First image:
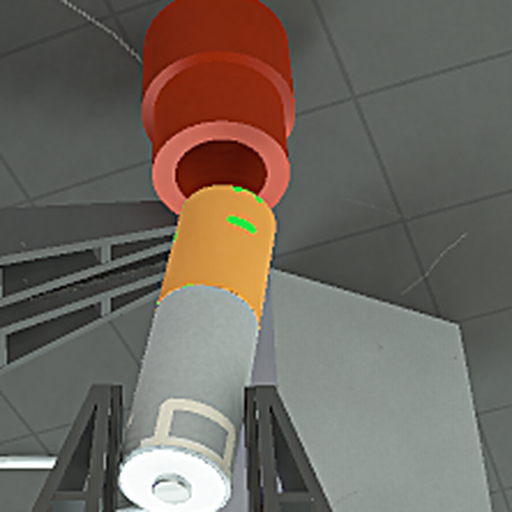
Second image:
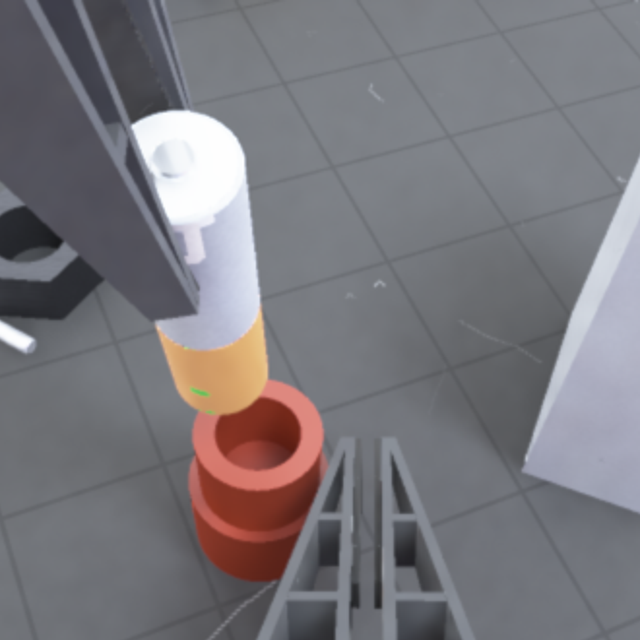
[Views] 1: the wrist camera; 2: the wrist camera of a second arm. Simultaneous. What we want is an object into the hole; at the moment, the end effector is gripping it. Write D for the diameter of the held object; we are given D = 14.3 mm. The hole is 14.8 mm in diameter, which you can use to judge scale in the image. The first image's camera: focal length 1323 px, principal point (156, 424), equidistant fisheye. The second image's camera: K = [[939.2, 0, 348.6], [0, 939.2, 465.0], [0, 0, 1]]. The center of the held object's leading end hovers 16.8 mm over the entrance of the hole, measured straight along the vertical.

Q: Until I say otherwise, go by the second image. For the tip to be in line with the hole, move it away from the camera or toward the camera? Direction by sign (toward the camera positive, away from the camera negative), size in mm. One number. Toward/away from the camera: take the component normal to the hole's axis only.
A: +1.0
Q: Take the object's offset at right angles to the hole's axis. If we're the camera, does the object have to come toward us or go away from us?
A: toward us
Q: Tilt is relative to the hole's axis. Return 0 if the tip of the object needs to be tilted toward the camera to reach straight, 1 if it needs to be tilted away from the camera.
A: 0
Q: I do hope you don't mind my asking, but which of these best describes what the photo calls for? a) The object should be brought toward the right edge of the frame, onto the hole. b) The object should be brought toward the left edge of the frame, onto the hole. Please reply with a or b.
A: a
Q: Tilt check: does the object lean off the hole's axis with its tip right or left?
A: right
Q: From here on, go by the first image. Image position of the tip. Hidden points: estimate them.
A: (228, 221)
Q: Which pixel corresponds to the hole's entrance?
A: (221, 175)
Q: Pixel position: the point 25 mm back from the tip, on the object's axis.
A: (203, 340)
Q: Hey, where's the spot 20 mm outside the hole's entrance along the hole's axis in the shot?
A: (224, 262)
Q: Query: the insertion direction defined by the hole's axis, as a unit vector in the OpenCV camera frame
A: [0.01, -0.78, 0.62]
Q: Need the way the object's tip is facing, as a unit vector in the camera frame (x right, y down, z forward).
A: [0.17, -0.75, 0.64]
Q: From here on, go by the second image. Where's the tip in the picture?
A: (221, 372)
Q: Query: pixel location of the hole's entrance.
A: (258, 432)
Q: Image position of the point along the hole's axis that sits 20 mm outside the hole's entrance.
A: (255, 364)
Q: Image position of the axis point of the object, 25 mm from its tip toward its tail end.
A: (202, 288)
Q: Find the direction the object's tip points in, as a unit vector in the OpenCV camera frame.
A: [-0.03, 0.34, 0.94]
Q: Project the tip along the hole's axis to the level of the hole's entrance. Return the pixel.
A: (226, 429)
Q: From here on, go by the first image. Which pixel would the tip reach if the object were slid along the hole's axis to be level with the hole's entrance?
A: (224, 149)
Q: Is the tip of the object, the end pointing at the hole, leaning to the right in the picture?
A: Yes
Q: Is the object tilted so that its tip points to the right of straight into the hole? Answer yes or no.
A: yes
